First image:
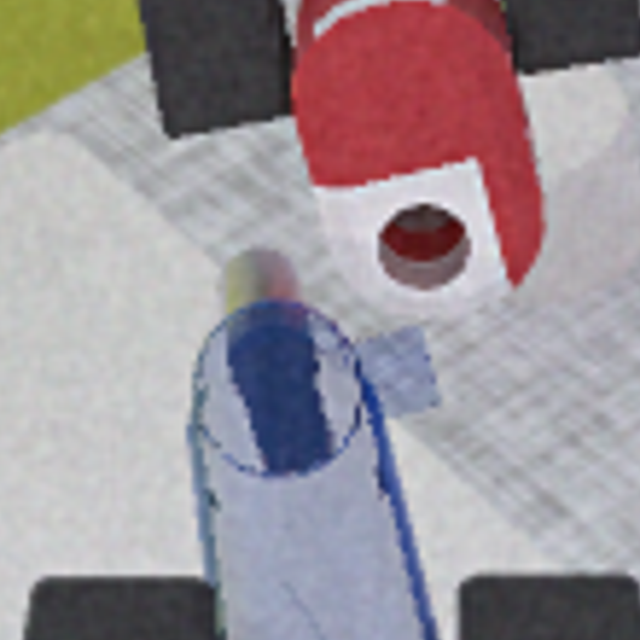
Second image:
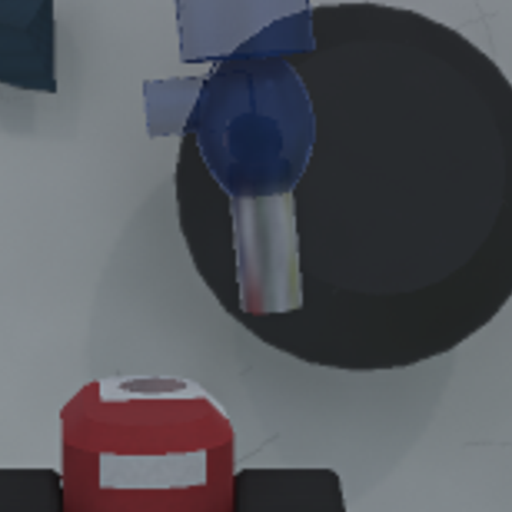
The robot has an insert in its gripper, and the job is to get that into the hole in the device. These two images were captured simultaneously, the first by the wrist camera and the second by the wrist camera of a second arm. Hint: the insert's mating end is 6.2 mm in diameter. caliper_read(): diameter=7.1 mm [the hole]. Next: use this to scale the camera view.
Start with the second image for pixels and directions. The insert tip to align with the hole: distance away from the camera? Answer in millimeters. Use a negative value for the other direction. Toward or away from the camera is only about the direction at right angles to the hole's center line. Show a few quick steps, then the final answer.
The second image: tip at (272, 307), hole at (153, 385)
The first image: tip at (258, 285), hole at (423, 247)
Let g be the gap along the axis, d the offset away from the second image's camera, and s the offset to the right in the second image
s ≈ 12.1 mm
In the second image it looks 7.7 mm out along the axis: 0.98 g + 0.22 d - 0.01 s = 7.7
In the first image it looks 1.9 mm out along the axis: 0.39 g + 0.92 d + 0.07 s = 1.9
Solving: g = 8.5 mm, d = -2.5 mm
So: 2.5
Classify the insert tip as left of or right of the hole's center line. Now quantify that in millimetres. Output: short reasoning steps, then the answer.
Tip at (272, 307), hole at (153, 385)
Gap along the axis ≈ 8.6 mm
Pushed straight in, it lands at (271, 391)
Its miss has a component of 118.4 px right
Scale that way ≈ 9.79 px/mm
Offset = 118.4 / 9.79 = 12.1 mm
So: Right, 12.1 mm
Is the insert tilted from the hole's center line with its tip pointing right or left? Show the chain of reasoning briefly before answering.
Tip at (272, 307)
20 mm back along its center line: (253, 109)
If it were straight, that would be at (271, 108)
The difference has a component of 18.8 px left
At about 10.18 px/mm, that's 18.8 / 10.18 = 1.8 mm
Its tail end leans asin(1.8 / 20) = 5° that way, so its tip points right
So: Right
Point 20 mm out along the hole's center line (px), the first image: (432, 359)
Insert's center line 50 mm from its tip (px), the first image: (319, 609)
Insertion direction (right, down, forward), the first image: [0.02, -0.52, 0.85]
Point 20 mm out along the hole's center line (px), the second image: (150, 192)
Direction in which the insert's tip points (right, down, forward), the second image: [0.11, 0.95, 0.31]
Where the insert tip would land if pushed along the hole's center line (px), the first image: (260, 239)
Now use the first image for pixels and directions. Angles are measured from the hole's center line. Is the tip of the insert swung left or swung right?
It's swung left.
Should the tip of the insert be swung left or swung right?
It should be swung right.
